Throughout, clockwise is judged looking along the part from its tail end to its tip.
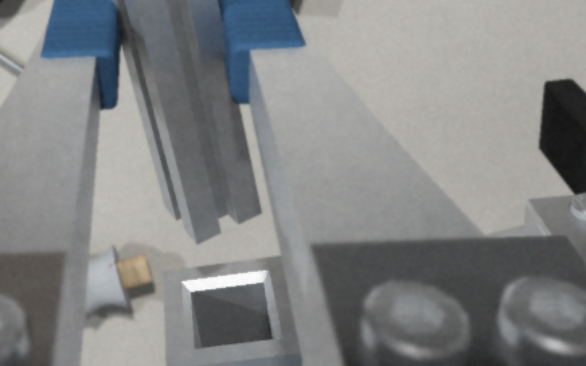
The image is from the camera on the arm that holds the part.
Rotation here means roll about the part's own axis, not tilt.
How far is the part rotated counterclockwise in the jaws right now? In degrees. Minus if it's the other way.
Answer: 23.9
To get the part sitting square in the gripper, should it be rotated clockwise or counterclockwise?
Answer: clockwise
